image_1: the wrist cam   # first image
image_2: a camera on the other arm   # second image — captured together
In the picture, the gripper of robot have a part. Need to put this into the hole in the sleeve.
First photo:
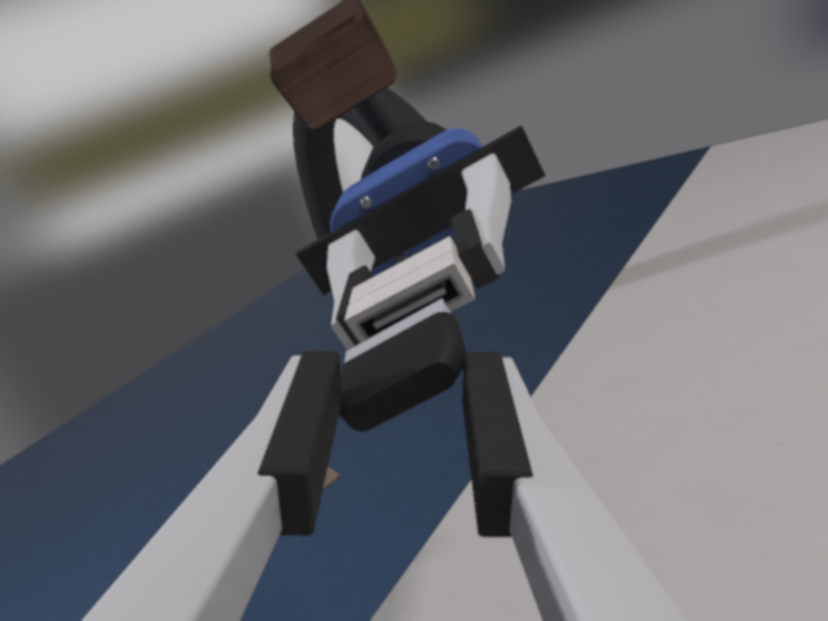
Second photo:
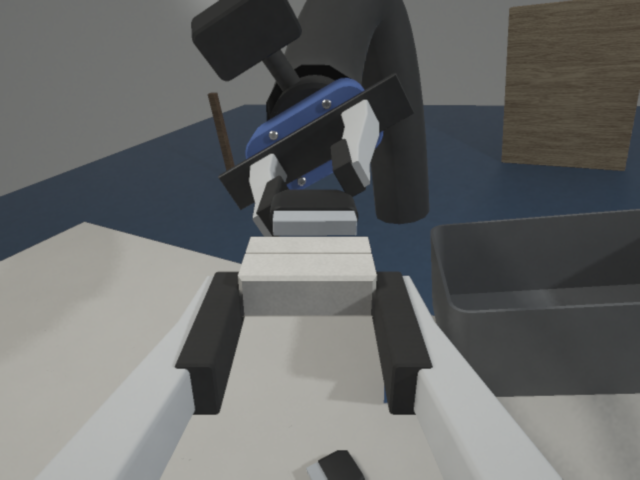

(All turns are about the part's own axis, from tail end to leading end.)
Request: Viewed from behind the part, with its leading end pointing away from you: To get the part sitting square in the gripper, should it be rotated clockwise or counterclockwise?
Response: Clockwise
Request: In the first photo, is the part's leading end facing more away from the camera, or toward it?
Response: Away
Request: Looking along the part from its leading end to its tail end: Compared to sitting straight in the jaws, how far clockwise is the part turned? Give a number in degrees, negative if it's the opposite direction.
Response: 31
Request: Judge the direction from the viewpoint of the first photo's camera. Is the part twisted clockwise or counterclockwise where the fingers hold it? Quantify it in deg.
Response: Counterclockwise, 31 deg
